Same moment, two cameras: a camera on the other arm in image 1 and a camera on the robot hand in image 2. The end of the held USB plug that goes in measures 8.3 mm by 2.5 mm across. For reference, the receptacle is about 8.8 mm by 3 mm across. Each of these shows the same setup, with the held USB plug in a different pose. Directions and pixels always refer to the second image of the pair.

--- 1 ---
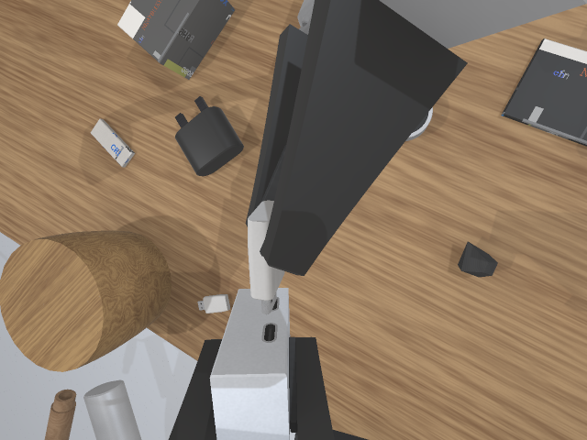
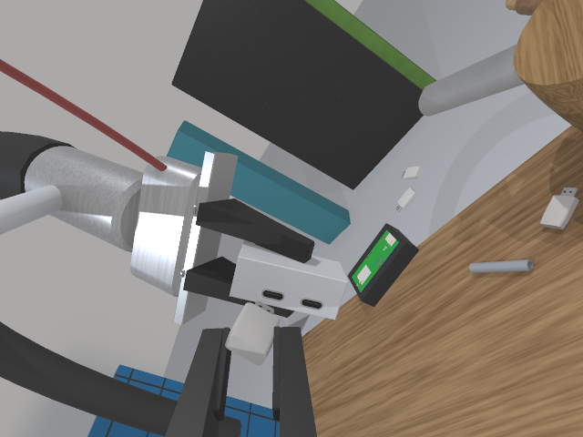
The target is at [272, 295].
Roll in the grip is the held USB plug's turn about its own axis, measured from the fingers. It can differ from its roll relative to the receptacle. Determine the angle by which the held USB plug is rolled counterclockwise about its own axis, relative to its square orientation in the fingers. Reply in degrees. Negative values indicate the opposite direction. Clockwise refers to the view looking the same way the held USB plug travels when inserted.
-29
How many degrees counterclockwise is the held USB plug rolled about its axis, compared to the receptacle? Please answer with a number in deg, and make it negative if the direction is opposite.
-13
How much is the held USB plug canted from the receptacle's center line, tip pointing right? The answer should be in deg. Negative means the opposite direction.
+9
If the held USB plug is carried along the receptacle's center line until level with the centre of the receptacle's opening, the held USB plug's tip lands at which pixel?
[266, 294]

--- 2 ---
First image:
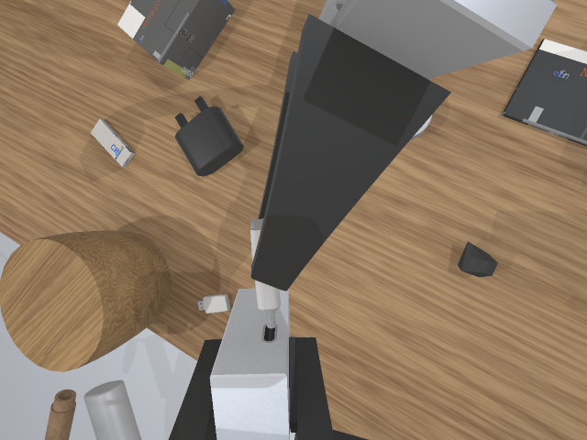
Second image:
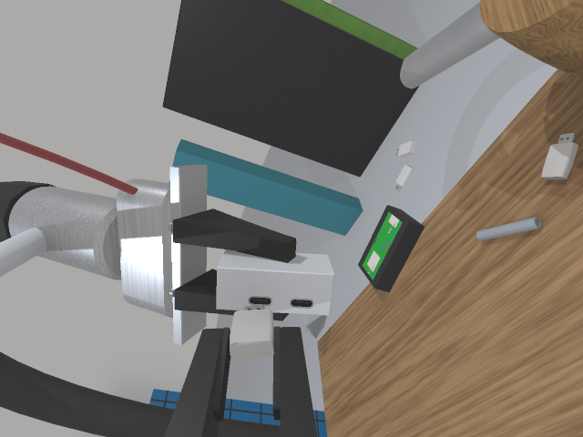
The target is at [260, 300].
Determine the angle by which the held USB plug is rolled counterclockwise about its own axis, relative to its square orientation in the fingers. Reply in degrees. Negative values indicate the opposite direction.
0
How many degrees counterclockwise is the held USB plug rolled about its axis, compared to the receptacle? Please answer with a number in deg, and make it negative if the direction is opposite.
+5
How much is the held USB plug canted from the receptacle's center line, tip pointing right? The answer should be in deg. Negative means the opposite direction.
-3
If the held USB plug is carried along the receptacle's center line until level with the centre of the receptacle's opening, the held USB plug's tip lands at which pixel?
[255, 302]

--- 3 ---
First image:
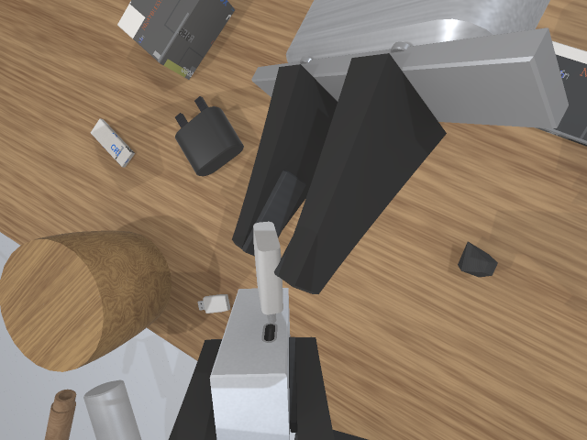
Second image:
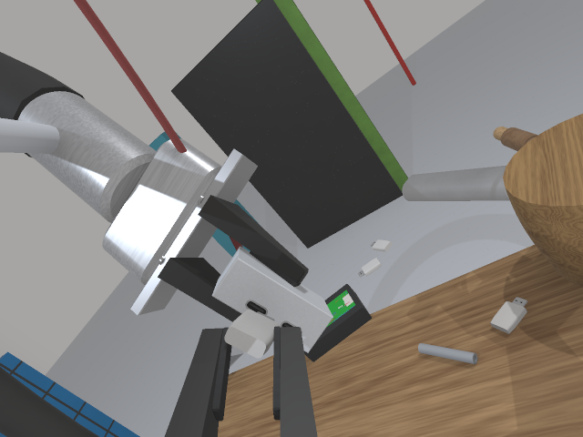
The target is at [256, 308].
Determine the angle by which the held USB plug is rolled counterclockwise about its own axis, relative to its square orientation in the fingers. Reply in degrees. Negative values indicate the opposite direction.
-24
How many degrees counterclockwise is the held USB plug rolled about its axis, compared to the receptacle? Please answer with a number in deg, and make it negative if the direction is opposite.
+11
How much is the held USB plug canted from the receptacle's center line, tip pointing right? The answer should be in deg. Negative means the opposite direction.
+14
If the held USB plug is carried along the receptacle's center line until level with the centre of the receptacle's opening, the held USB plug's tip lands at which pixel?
[265, 314]

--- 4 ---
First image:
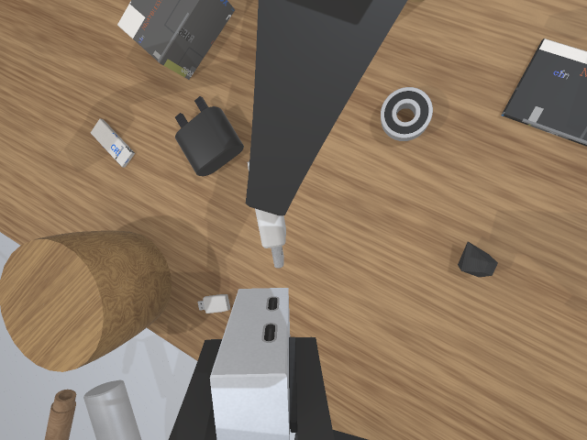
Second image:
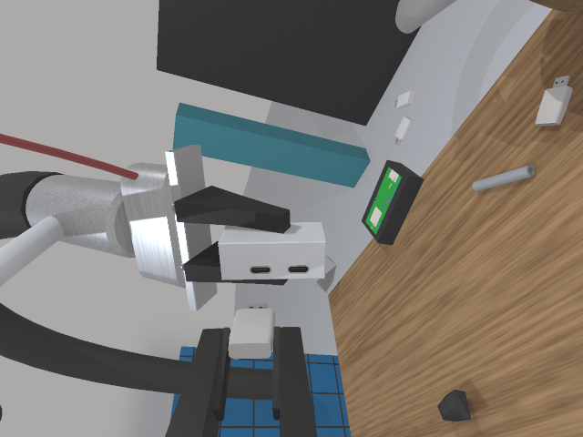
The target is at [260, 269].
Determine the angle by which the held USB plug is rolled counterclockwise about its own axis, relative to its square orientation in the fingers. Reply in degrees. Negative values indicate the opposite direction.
0
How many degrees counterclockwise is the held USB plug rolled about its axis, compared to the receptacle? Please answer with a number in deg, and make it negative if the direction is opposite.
0
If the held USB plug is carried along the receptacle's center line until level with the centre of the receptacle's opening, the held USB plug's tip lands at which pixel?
[260, 277]

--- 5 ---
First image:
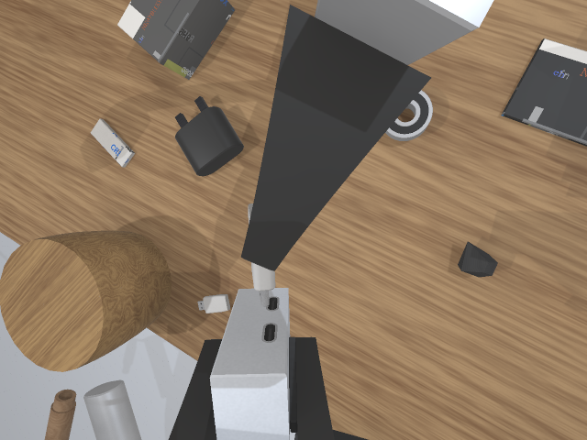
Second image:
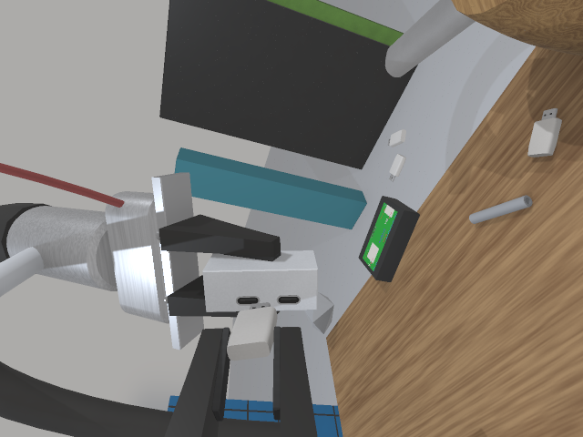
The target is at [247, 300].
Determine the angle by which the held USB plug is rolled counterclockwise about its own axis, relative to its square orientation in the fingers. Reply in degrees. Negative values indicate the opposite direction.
+10
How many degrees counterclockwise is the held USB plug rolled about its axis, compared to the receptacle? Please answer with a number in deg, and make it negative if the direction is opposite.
+10
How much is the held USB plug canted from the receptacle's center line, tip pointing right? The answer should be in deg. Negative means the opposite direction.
+4
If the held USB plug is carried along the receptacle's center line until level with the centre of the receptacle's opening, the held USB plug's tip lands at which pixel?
[261, 296]

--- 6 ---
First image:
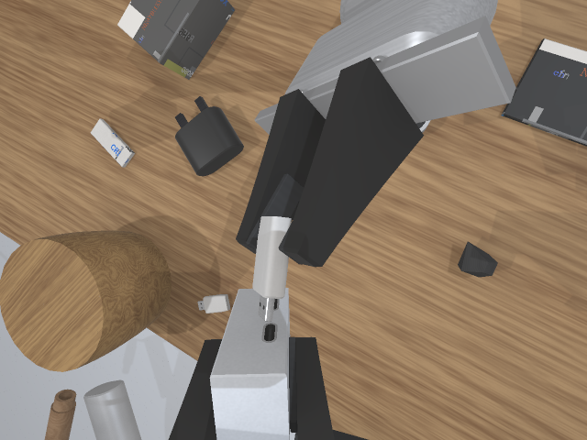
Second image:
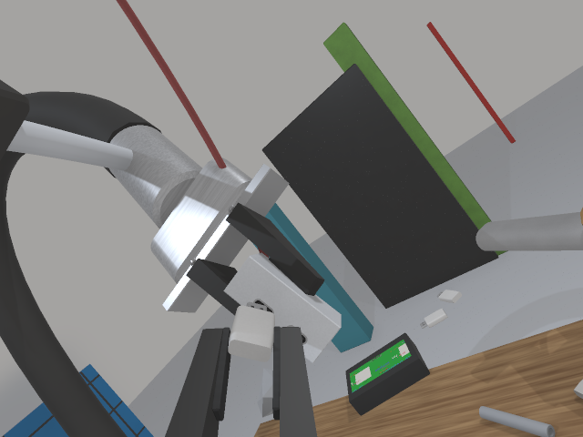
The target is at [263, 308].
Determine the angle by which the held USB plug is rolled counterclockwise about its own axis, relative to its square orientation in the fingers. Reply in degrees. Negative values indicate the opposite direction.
-17
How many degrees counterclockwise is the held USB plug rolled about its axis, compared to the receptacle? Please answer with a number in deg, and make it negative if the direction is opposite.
+20
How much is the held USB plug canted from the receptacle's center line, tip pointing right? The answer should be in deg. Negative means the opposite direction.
-9
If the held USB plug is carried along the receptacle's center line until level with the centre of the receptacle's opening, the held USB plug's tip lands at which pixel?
[260, 303]
